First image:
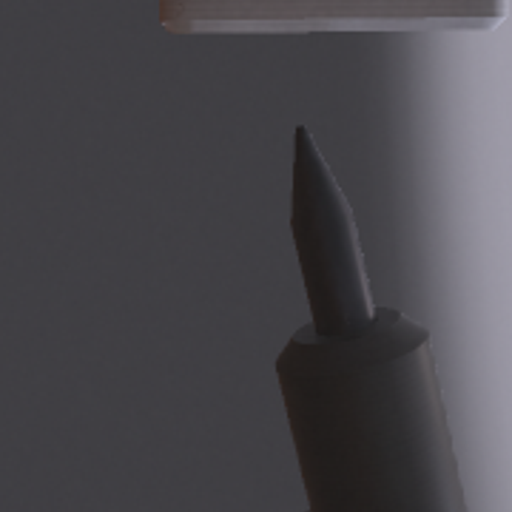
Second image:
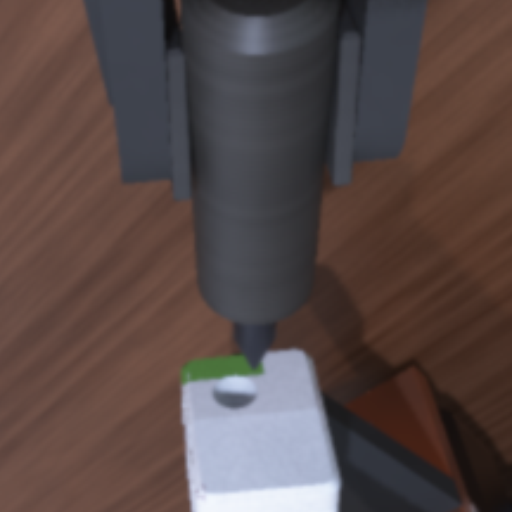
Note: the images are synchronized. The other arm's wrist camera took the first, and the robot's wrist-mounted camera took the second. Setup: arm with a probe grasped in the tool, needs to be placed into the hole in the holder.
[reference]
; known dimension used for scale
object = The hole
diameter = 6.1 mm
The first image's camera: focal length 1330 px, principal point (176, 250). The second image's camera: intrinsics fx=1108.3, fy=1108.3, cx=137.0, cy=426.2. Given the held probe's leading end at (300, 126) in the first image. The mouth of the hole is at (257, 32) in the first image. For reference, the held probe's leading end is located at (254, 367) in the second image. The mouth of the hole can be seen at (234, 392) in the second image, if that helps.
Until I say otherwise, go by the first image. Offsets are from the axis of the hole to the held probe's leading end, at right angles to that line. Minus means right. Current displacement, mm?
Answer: -4 mm
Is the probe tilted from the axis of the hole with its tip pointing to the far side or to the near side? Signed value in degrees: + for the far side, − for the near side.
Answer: -3
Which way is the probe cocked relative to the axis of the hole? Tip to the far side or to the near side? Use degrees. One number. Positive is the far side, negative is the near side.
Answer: -3
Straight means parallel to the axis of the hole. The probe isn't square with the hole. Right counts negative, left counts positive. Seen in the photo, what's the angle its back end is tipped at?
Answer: -13°
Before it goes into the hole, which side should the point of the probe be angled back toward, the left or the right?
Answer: It should be angled back toward the right.
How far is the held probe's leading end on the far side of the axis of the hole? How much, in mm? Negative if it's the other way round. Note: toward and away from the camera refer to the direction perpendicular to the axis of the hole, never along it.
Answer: -2
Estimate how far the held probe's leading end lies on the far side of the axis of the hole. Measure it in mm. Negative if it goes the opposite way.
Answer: -2
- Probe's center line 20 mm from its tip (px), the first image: (352, 352)
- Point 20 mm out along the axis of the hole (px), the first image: (257, 268)
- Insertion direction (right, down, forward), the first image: [-0.01, -0.99, -0.16]
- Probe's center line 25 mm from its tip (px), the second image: (255, 246)
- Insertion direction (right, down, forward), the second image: [0.08, 0.67, 0.74]
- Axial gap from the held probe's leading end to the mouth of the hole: 8 mm
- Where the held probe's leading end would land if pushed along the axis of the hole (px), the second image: (254, 408)
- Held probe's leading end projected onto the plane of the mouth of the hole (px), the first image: (300, 31)
